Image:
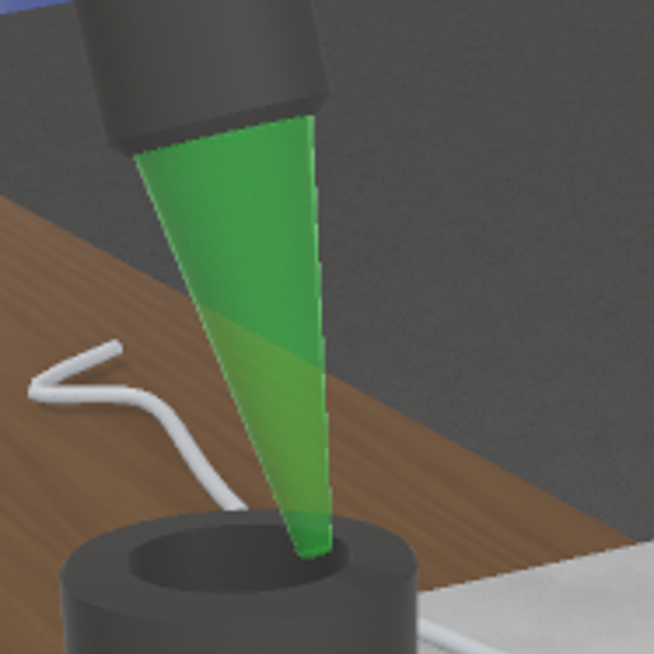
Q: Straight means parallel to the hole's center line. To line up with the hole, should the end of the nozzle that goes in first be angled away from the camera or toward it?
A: away
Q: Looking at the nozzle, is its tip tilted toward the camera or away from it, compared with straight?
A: toward
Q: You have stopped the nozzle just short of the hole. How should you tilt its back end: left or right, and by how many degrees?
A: Right, 11°
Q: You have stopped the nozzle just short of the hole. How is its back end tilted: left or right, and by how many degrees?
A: Left, 11°
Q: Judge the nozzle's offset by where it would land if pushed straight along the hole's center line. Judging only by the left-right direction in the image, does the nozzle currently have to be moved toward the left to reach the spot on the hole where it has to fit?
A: Yes
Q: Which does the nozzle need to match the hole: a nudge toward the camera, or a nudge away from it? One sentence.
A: It needs a nudge away from the camera.
